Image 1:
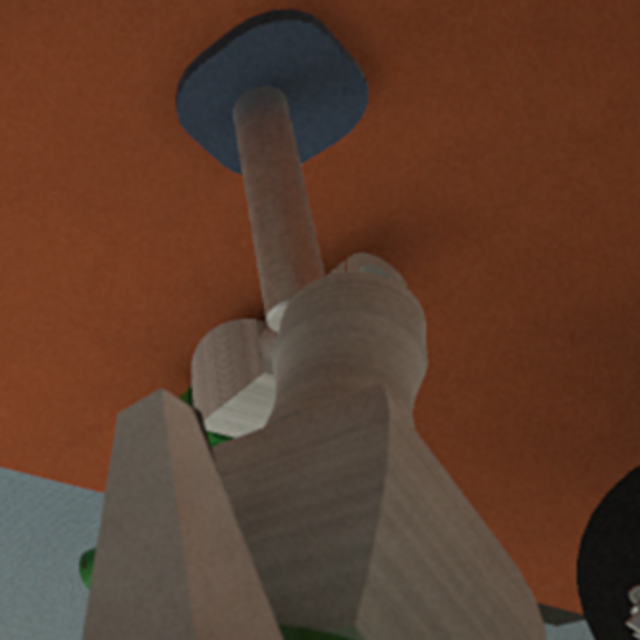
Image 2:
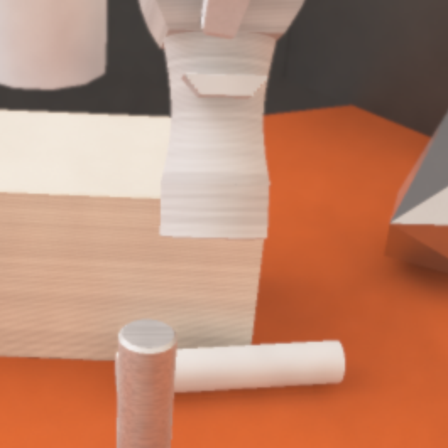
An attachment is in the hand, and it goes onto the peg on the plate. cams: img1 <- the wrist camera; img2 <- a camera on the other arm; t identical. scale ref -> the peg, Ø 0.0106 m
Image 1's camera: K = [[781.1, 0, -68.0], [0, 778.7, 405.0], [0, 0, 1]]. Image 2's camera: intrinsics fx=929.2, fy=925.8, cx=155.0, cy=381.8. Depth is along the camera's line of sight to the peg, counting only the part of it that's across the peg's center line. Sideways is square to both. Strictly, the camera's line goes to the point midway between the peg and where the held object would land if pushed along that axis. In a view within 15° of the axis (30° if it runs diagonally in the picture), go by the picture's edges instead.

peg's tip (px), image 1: (299,318)
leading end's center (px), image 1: (350,328)
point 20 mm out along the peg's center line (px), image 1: (318,415)
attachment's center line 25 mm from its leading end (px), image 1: (338,429)
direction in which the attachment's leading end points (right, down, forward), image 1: [0.43, -0.59, 0.69]
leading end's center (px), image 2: (213,237)
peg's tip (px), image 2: (148,333)
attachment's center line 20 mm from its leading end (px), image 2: (216,122)
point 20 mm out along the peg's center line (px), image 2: (151,234)
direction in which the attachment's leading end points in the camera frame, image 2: [-0.02, 0.98, 0.19]
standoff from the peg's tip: 14.0 mm
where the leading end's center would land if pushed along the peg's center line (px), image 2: (207,303)
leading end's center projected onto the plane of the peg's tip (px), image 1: (333,258)
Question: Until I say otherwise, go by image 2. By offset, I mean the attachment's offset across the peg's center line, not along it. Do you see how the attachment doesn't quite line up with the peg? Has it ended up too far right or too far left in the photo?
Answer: It's ended up too far right.
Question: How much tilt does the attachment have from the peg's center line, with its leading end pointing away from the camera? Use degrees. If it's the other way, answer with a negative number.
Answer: -26.2
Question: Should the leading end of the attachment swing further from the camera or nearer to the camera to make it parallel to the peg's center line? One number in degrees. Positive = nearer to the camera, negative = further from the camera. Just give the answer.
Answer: -26.2
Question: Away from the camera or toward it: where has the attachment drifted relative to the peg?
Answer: Away from it
